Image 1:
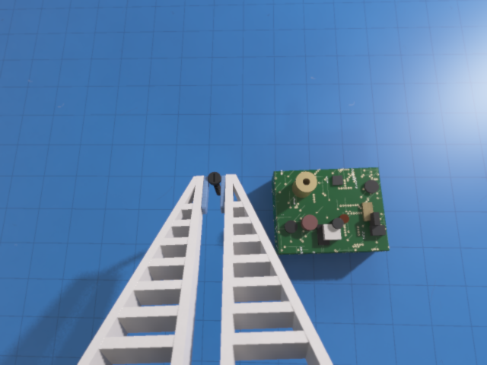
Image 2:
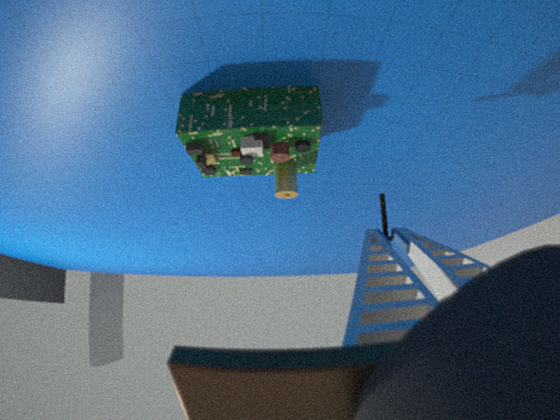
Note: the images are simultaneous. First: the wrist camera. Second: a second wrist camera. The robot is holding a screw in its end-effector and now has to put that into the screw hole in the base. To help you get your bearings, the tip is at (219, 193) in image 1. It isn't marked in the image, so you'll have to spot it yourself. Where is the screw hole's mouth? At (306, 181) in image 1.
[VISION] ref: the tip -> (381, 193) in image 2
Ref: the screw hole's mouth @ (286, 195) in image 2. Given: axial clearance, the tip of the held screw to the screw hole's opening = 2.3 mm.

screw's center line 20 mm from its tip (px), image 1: (214, 178)
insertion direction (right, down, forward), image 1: [0.04, 0.23, 0.97]
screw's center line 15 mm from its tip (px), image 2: (385, 227)
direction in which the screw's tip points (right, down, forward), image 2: [-0.03, -0.98, 0.20]
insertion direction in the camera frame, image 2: [-0.02, -0.96, 0.29]
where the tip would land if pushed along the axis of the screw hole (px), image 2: (381, 189)
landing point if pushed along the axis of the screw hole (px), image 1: (219, 194)
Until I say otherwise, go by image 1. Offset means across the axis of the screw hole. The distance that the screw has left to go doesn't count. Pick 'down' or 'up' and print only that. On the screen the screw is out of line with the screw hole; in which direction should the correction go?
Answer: up
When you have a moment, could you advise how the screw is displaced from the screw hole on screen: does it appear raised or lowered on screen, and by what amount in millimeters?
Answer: Lowered, 6 mm
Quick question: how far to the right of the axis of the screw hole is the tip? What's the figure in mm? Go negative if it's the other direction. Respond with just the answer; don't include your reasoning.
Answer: -42
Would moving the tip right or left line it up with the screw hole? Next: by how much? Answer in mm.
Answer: right, 42 mm
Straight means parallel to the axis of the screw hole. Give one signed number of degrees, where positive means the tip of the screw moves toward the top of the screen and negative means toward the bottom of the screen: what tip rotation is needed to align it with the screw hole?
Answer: 6
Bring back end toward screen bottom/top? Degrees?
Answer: Toward screen bottom, 6°
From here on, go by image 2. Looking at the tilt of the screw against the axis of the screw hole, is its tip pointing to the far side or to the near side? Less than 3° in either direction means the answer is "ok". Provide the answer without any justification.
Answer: near side
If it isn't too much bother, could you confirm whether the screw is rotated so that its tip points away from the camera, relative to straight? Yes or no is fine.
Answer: No
